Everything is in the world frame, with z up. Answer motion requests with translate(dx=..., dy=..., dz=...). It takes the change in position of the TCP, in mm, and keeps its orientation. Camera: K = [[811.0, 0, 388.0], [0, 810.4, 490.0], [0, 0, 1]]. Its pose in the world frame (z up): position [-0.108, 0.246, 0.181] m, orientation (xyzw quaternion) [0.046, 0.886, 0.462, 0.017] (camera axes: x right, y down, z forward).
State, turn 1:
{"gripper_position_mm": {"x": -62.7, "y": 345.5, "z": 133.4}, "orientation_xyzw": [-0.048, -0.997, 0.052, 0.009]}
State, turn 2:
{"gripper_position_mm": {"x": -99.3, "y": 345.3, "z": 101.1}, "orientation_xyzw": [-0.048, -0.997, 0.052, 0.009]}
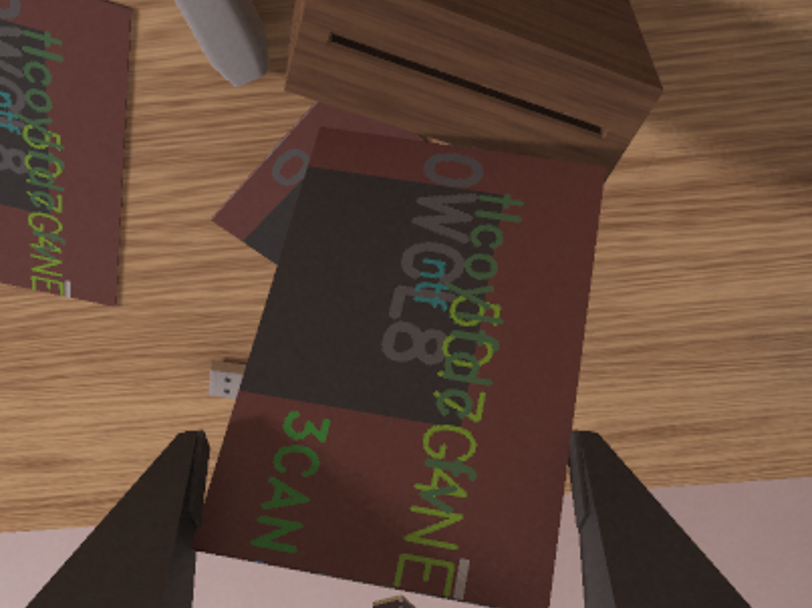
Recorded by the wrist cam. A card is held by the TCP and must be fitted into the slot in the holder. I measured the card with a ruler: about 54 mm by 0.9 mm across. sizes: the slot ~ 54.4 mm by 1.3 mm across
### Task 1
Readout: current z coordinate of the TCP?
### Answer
101.1

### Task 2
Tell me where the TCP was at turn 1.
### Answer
{"x": -62.7, "y": 345.5, "z": 133.4}

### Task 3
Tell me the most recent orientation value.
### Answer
[-0.048, -0.997, 0.052, 0.009]

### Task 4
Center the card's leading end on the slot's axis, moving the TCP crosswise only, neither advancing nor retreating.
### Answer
translate(dx=-3.1, dy=-7.8, dz=0.0)
